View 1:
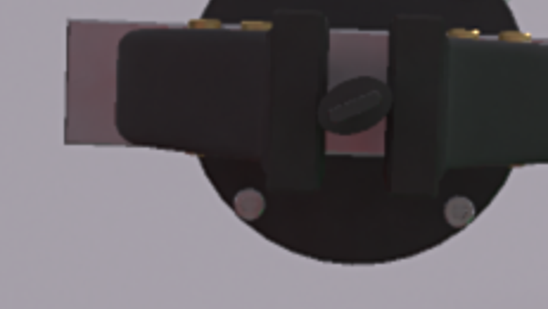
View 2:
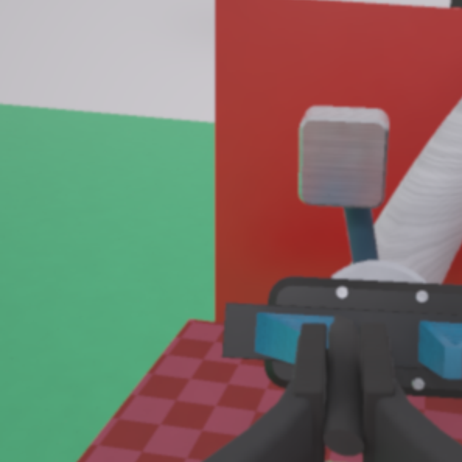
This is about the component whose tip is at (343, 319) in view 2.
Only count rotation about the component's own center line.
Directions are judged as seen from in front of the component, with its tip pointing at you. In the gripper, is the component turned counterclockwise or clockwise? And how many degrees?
25° counterclockwise
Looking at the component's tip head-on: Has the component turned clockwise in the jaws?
No
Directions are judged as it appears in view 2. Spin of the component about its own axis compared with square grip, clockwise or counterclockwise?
Clockwise
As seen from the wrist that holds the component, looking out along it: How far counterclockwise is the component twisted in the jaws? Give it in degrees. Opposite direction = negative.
-25
